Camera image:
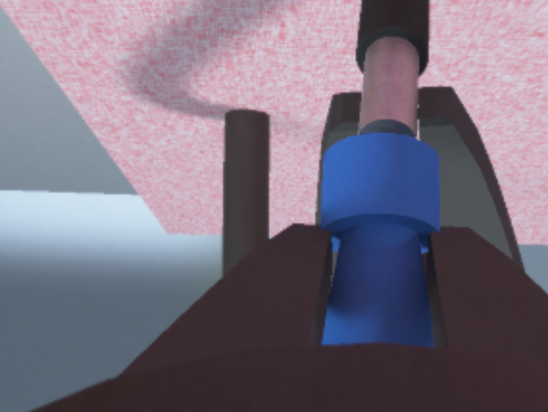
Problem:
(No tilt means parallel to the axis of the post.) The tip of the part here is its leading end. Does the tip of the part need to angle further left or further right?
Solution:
Further right
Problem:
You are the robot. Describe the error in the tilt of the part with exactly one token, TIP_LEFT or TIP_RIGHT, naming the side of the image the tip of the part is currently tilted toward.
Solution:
TIP_LEFT
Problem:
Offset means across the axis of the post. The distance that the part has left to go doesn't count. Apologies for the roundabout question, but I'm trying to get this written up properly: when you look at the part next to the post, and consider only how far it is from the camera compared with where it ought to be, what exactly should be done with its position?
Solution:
Move it farther from the camera
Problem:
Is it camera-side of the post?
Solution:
Yes.
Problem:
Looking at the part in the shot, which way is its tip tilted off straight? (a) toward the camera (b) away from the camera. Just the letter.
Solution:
a
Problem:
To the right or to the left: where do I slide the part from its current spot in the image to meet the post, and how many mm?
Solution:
To the right, 0.8 mm
